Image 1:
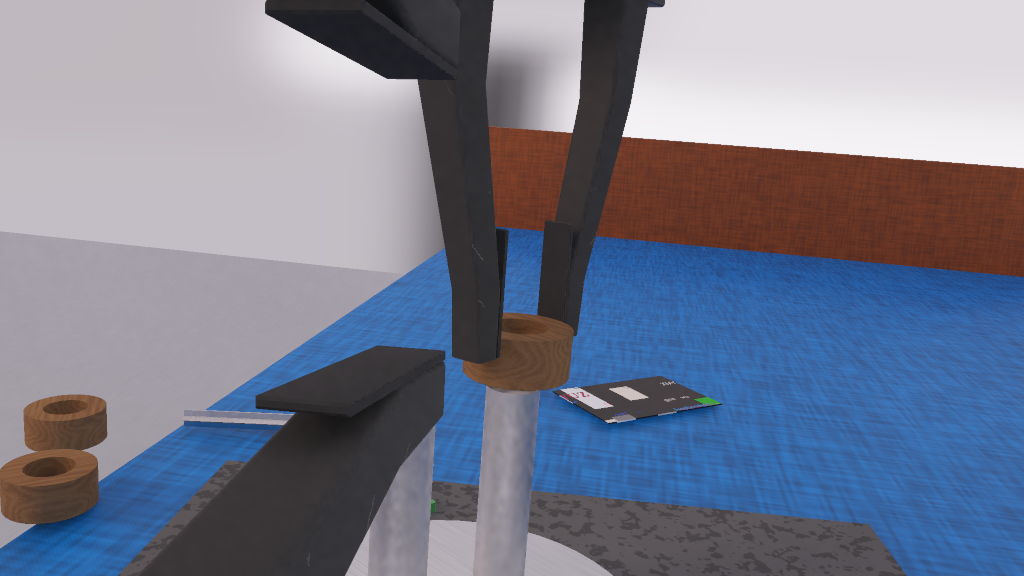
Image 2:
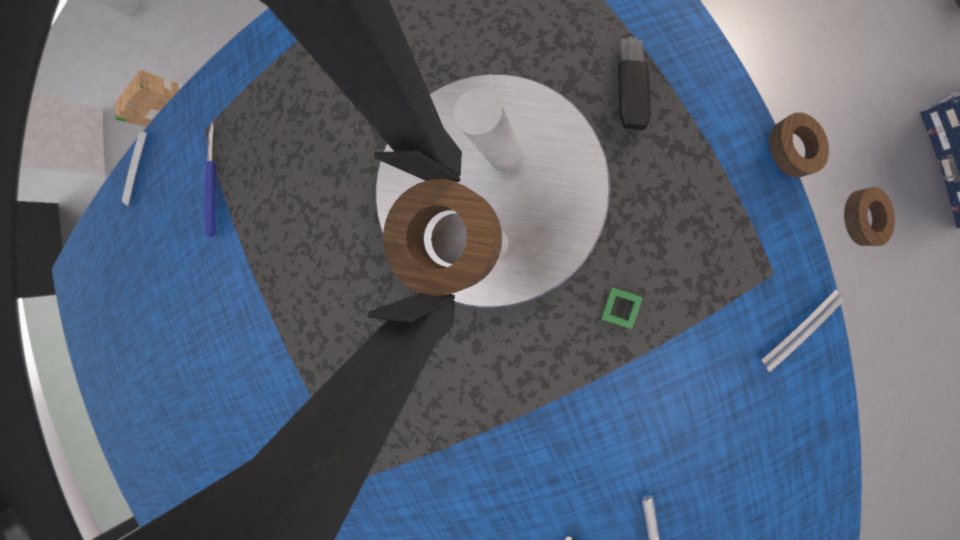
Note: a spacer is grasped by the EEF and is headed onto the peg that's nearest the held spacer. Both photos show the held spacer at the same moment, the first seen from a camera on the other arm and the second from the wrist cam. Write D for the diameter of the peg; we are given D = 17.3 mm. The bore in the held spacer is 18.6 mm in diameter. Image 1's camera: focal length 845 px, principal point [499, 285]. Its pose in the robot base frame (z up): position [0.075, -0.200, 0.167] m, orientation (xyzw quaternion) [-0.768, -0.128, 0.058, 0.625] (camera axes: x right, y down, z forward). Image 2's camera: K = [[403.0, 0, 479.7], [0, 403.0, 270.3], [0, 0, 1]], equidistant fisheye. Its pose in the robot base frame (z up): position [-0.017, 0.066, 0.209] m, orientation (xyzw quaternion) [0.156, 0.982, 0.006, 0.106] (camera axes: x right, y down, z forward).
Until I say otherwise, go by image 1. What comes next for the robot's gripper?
It's lined up and straight, so push it straight on.
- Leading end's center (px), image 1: [515, 373]
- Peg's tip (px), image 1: [513, 385]
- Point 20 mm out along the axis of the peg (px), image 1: [518, 324]
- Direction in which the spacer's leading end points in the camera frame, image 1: [-0.08, 0.97, 0.21]
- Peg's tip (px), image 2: [455, 238]
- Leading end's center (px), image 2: [450, 238]
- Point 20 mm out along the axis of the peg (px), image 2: [436, 236]
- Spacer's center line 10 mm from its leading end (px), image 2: [441, 237]
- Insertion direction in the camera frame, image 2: [0.21, -0.05, 0.98]
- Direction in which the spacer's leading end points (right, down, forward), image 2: [0.21, -0.05, 0.98]
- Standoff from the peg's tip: 4.2 mm
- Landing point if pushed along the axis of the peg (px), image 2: [454, 239]
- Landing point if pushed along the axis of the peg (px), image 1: [514, 385]
